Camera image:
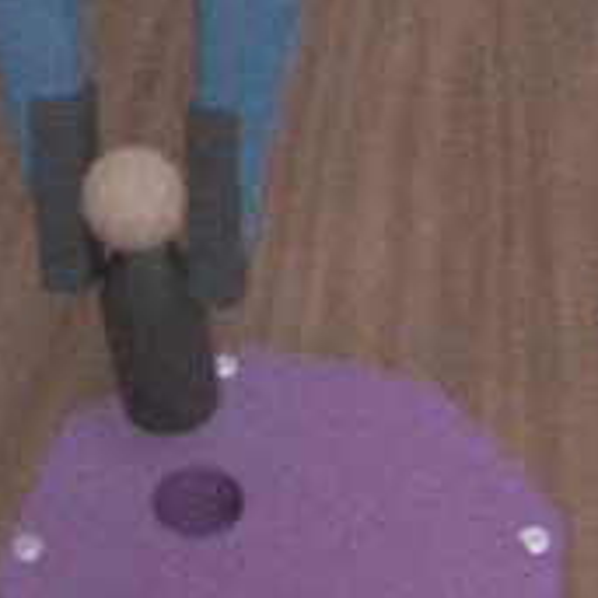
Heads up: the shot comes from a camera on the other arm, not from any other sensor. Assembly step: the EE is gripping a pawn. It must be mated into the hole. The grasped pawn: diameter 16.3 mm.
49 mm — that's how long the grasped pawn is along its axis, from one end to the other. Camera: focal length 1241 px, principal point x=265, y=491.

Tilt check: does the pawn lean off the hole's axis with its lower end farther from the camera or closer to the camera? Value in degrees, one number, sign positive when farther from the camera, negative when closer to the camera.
+1
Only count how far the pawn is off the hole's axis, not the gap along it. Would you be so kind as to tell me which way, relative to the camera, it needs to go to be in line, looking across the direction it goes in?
Toward the camera
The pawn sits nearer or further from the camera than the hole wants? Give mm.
Further, 4.0 mm.
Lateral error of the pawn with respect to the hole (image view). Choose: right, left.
Left
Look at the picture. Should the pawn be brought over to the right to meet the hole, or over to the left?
right
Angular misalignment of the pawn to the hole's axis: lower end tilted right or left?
right
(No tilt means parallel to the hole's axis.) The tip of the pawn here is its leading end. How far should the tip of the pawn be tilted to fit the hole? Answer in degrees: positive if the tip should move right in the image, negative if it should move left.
-5°
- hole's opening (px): x=197, y=501
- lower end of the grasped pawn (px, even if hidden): x=172, y=400
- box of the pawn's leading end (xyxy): [127, 367, 218, 435]
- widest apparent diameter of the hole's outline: 93 px
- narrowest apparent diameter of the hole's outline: 73 px
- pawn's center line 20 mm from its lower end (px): x=155, y=313
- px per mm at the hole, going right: 5.6
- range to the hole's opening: 22.2 cm
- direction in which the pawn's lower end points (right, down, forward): [0.07, 0.61, 0.79]
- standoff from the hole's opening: 22.2 mm
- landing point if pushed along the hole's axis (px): x=177, y=484
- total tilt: 5 degrees
